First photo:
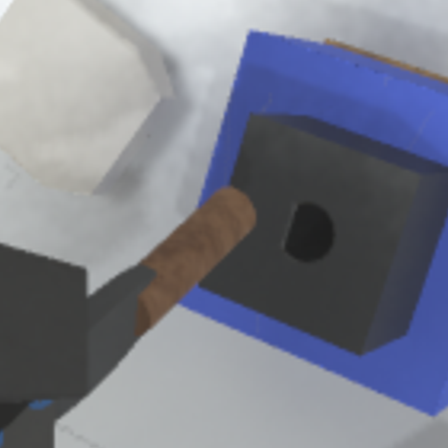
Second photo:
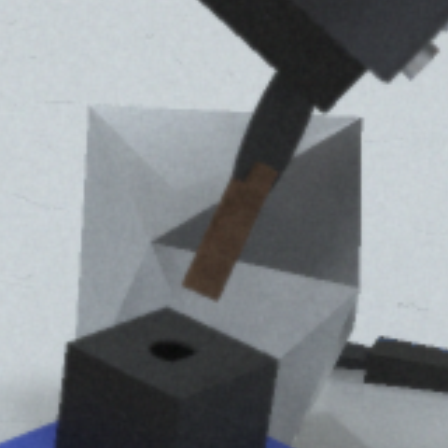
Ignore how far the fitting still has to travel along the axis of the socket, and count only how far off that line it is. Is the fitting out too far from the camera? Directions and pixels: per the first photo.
Yes

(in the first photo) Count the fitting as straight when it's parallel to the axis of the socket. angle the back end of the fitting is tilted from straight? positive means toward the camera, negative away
-14°

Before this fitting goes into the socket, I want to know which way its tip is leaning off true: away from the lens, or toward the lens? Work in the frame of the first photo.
Toward the lens

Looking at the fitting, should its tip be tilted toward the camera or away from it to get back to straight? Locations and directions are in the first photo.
away

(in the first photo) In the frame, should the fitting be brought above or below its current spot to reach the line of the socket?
Below

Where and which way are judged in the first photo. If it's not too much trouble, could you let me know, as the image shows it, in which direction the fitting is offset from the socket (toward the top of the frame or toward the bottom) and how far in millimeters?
Toward the top of the frame, 3.2 mm

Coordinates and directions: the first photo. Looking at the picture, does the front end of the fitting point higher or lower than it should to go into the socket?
higher

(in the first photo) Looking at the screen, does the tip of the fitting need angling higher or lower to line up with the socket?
Lower
